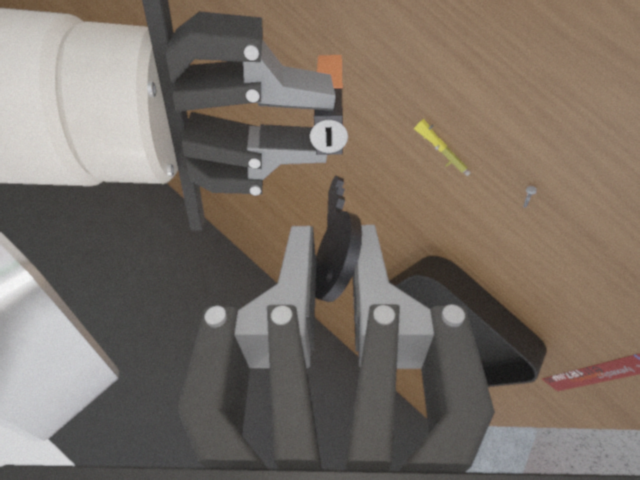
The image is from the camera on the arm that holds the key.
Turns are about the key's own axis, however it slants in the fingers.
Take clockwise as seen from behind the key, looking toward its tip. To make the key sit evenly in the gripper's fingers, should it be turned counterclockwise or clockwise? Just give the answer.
Counterclockwise
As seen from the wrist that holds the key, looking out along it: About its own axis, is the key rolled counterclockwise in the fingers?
No
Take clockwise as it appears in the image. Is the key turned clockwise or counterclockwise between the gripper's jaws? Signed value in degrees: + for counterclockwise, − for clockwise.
-27
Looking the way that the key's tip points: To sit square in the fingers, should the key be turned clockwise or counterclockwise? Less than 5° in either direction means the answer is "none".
Counterclockwise
